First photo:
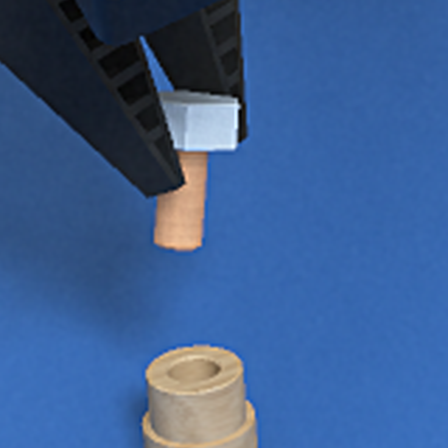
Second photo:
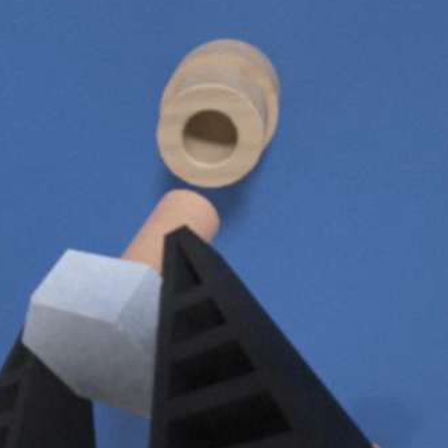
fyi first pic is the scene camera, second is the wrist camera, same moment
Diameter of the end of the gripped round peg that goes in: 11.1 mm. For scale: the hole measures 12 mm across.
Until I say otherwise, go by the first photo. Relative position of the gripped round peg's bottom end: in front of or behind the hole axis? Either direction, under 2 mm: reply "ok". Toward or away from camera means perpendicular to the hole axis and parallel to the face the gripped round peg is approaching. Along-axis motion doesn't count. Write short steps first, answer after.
The first photo: tip at [177, 246], hole at [194, 368]
The second photo: tip at [190, 213], hole at [208, 139]
Let g be the gap along the axis, d the offset away from the first photo's camera, and s the offset to the right in the first photo
s ≈ -1.2 mm
In the first photo it looks 28.4 mm out along the axis: 0.88 g + 0.48 d = 28.4
In the second photo it looks 12.4 mm out along the axis: 0.41 g + 0.91 d - 0.07 s = 12.4
Solving: g = 33.0 mm, d = -1.3 mm
Answer: ok
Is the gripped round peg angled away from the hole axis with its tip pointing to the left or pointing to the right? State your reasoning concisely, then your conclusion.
Tip at [177, 246]
30 mm back along its center line: [186, 118]
If it were straight, that would be at [166, 127]
The difference has a component of 21.1 px to the right
At about 4.39 px/mm, that's 21.1 / 4.39 = 4.8 mm
Its tail end leans asin(4.8 / 30) = 9° that way, so its tip points to the left
Answer: left
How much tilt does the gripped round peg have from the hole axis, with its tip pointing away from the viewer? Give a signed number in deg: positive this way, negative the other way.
-16
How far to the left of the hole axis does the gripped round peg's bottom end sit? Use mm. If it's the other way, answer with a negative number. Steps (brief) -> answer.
Tip at [177, 246], hole at [194, 368]
Gap along the axis ≈ 33.0 mm
Pushed straight in, it lands at [189, 371]
Its miss has a component of 5.3 px to the left
Scale that way ≈ 4.23 px/mm
Offset = 5.3 / 4.23 = 1.3 mm
Answer: 1.3
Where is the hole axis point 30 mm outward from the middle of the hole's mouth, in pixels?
[183, 255]
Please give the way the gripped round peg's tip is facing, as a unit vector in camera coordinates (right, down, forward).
[-0.08, 0.99, 0.11]
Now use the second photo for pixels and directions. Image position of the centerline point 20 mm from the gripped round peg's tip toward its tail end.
[139, 292]
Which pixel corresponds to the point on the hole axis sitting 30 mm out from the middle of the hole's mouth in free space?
[184, 207]
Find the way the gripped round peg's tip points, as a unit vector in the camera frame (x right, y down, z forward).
[0.46, -0.73, 0.50]
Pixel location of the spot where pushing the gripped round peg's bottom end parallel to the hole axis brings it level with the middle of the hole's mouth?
[216, 136]
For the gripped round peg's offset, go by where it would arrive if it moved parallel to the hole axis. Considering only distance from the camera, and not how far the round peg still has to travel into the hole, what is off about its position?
It is too close to the camera
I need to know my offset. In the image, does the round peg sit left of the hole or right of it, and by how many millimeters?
Right of it, 1.3 mm
